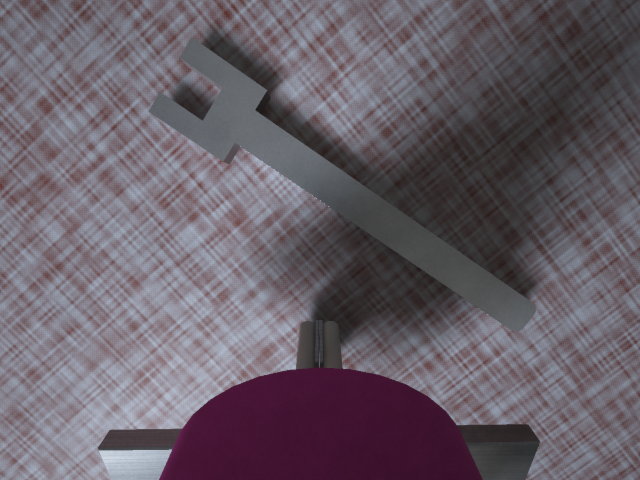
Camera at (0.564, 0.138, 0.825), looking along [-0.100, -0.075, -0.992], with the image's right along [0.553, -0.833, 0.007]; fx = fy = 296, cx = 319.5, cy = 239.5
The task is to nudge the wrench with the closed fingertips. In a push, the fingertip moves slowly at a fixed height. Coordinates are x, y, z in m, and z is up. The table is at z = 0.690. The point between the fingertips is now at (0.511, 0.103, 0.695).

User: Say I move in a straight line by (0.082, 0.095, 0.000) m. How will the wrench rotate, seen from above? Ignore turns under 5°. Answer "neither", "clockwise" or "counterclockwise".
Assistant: clockwise
